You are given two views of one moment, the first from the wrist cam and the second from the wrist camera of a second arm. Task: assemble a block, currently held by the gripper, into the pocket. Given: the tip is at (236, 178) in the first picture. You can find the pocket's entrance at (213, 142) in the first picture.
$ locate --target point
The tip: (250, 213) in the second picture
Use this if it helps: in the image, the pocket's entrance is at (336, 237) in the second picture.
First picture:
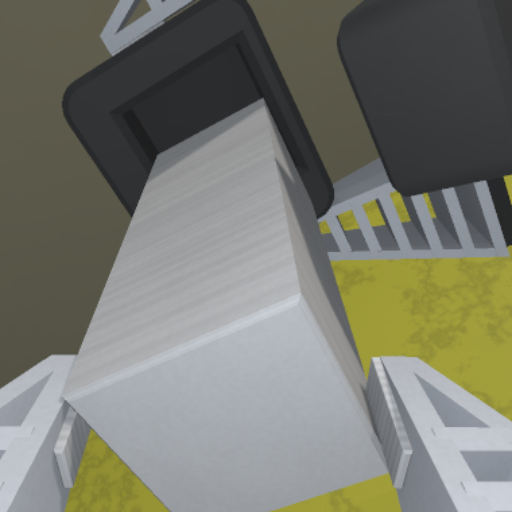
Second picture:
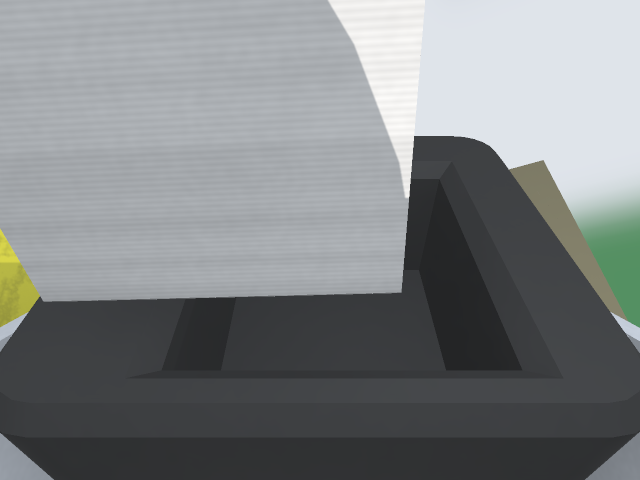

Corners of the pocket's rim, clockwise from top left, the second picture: (224, 167), (441, 167), (530, 357), (155, 357)

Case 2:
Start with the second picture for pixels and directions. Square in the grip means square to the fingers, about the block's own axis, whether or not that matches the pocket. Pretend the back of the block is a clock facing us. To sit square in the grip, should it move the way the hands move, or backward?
It should move the way the hands move, 28°.

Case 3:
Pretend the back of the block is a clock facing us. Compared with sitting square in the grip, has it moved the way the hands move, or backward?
It has moved backward, 28°.

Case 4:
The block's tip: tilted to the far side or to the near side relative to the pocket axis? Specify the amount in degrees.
Near side, 6 deg
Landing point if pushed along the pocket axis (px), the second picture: (254, 243)

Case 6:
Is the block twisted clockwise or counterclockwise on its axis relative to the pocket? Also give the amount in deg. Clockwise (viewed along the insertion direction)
Clockwise, 1 deg

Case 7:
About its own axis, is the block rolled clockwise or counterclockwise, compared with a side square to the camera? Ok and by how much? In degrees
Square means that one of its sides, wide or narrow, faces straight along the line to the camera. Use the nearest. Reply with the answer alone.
Clockwise, 14 deg
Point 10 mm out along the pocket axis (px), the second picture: (339, 162)
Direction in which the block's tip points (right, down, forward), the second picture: [0.05, 0.83, 0.56]

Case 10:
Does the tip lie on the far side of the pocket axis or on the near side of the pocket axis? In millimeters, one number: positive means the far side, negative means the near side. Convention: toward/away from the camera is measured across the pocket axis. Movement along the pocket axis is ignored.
0

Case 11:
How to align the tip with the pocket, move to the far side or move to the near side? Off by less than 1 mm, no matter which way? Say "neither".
neither

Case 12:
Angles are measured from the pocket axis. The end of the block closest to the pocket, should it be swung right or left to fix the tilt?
It should be swung left.

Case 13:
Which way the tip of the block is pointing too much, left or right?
It points too much to the right.
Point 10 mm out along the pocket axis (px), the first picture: (214, 150)
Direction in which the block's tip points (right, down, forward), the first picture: [-0.01, -0.56, 0.83]
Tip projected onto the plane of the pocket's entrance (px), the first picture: (235, 174)

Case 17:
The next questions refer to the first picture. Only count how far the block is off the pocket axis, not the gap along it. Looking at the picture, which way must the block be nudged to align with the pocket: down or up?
Up

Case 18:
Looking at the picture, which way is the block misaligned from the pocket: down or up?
Down

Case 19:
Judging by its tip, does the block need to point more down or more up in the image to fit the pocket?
down

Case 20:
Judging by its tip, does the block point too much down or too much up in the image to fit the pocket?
up

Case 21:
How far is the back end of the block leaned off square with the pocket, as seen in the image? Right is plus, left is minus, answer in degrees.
-4°
